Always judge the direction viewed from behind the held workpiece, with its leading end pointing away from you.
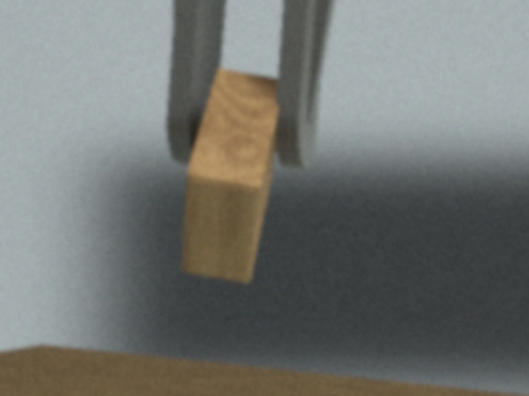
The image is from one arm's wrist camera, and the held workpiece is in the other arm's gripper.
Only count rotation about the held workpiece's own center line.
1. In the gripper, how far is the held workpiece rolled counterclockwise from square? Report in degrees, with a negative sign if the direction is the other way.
13
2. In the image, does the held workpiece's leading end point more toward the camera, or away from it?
toward
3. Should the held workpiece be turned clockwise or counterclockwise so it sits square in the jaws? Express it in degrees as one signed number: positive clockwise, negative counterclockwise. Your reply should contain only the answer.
13
